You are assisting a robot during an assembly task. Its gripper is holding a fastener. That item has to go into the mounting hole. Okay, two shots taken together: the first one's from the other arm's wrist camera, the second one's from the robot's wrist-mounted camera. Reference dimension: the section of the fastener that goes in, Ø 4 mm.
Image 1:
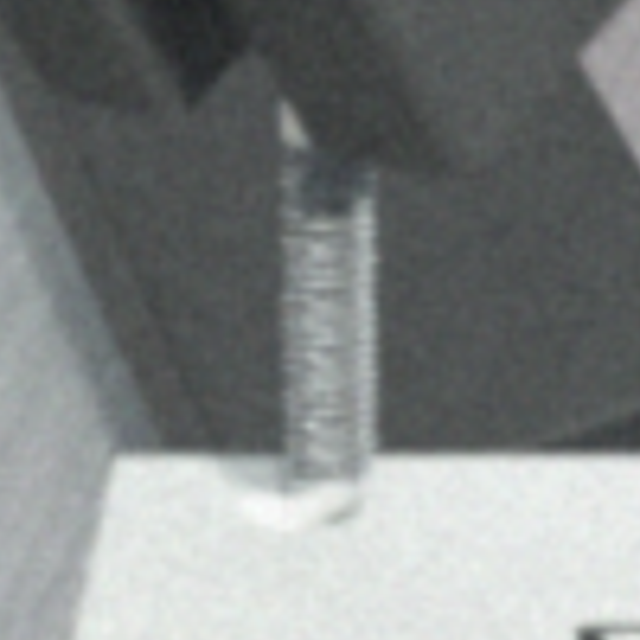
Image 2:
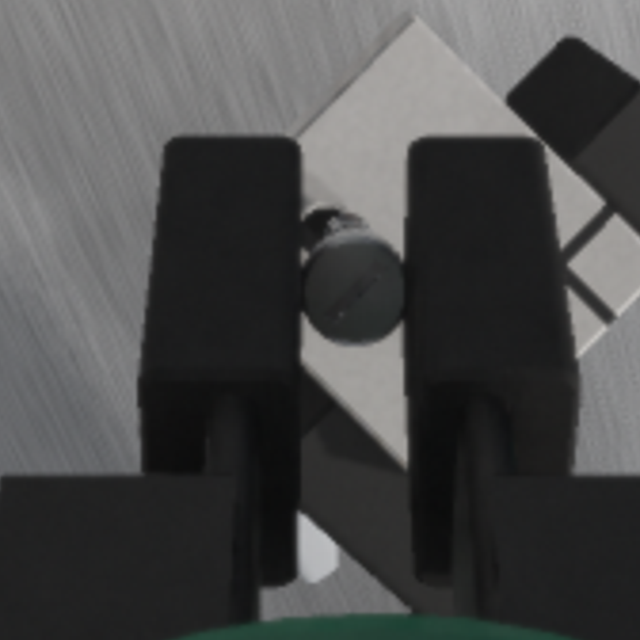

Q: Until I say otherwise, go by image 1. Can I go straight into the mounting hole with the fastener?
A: No. Move the fastener 1.4 mm left and 1.3 mm to the far side. Then push it straight in.
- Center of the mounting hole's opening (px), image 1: [299, 507]
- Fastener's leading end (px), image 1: [330, 478]
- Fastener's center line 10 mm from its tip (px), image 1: [330, 259]
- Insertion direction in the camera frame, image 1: [0.00, 0.98, 0.22]
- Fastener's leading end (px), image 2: [348, 236]
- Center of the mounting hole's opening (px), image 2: [325, 235]
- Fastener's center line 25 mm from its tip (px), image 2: [353, 282]
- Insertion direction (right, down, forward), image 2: [-0.01, 0.08, 1.00]
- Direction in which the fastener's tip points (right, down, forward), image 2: [-0.01, 0.08, 1.00]
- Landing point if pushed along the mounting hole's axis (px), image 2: [348, 233]
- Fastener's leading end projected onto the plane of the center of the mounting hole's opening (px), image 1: [330, 516]
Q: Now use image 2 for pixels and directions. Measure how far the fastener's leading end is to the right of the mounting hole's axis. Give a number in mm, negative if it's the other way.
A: 1.9
